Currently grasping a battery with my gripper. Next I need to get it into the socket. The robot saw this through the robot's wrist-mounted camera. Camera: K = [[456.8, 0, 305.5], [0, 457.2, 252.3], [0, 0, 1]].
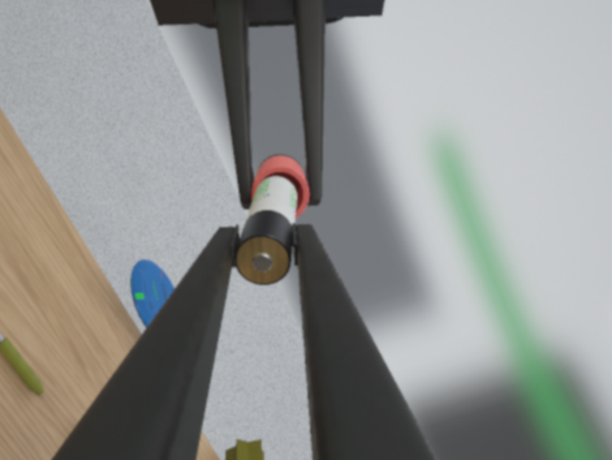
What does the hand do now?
Swing the battery's tail end 3.6 deg right and 6.8 deg up in the image, pivoting on its tip. Move the battery 1 mm right. Then guide it straight in.
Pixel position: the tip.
(276, 196)
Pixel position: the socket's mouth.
(280, 195)
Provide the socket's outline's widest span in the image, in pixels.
47 px
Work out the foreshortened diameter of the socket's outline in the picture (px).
46 px
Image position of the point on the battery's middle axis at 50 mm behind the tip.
(262, 261)
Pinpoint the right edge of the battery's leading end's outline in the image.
(296, 196)
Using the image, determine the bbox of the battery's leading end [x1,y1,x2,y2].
[255, 176, 296, 215]
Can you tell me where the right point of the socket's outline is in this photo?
(303, 194)
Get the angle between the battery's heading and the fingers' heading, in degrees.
3.7 deg
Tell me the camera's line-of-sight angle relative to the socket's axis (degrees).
11.6 deg
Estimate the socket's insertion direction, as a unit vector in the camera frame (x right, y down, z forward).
[-0.05, -0.32, 0.95]
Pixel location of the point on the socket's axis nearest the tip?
(280, 198)
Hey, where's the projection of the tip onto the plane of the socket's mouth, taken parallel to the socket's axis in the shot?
(276, 192)
